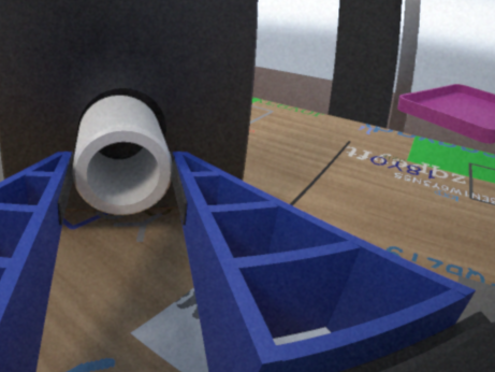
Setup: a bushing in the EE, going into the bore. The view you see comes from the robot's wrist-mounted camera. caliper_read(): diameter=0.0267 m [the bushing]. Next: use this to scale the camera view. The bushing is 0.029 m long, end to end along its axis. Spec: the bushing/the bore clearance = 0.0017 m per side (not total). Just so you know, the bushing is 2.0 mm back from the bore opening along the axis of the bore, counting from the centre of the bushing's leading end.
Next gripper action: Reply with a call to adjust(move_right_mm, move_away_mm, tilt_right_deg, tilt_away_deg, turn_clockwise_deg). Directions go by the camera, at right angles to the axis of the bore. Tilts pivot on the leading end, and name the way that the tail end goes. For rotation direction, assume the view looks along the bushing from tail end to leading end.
adjust(1.1, -0.1, 0, 0, 0)
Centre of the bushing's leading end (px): [119, 133]
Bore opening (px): [122, 131]
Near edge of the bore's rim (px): [118, 88]
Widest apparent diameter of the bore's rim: 89 px
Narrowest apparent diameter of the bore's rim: 82 px
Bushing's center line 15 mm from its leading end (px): [121, 152]
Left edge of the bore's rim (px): [78, 135]
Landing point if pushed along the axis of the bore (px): [119, 131]
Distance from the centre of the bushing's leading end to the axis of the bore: 1 mm
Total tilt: 0.1°
